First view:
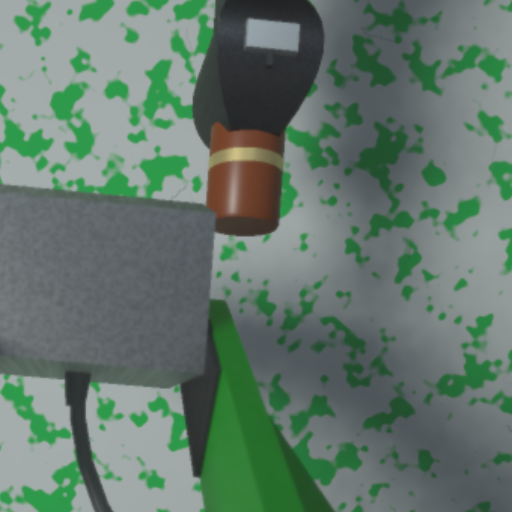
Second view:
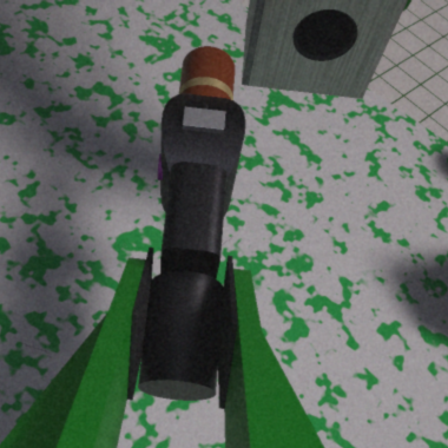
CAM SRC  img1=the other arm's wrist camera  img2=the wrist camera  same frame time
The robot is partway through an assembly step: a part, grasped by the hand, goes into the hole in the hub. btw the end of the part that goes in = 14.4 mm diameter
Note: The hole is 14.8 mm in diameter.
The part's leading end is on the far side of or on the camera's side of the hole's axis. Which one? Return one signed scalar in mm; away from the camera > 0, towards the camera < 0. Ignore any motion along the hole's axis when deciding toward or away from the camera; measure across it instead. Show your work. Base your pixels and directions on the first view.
The first view: tip at (241, 226), hole at (91, 225)
The second view: tip at (208, 66), hole at (324, 36)
Let g be the gap along the axis, d the offset away from the first view's camera, and s the offset to the right in the first view
s ≈ 28.0 mm
In the first view it looks 2.5 mm out along the axis: 0.96 g - 0.26 d + 0.03 s = 2.5
In the second view it looks 4.8 mm out along the axis: 0.68 g + 0.68 d - 0.26 s = 4.8
Solving: g = 5.1 mm, d = 12.6 mm
Answer: 12.6
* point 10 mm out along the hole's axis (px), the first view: (95, 171)
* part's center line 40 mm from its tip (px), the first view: (255, 29)
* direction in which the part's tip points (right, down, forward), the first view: [-0.08, 0.99, -0.07]
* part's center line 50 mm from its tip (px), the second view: (192, 228)
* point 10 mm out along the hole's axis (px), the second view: (324, 66)
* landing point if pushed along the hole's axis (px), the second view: (210, 51)
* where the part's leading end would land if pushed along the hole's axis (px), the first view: (239, 253)

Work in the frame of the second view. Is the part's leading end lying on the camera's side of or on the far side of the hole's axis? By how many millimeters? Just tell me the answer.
far side, 5.6 mm

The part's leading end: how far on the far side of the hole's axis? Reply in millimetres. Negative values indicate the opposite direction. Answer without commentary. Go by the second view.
5.6
